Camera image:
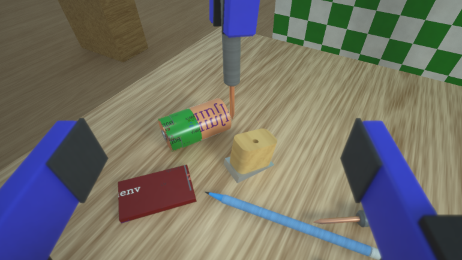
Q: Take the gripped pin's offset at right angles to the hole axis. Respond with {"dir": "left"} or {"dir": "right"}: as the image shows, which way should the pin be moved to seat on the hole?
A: {"dir": "right"}
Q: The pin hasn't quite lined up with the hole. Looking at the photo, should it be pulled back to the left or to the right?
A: It should be pulled back to the right.
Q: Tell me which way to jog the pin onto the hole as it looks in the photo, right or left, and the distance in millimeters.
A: Right, 23.5 millimeters
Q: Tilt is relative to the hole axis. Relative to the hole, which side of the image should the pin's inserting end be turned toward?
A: Left
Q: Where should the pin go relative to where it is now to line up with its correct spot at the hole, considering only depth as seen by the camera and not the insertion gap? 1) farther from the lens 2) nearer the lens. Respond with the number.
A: 2
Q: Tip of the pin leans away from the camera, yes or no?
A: Yes
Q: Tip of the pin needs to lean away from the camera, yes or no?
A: No
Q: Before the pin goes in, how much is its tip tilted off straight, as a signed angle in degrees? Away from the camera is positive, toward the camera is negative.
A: +4°
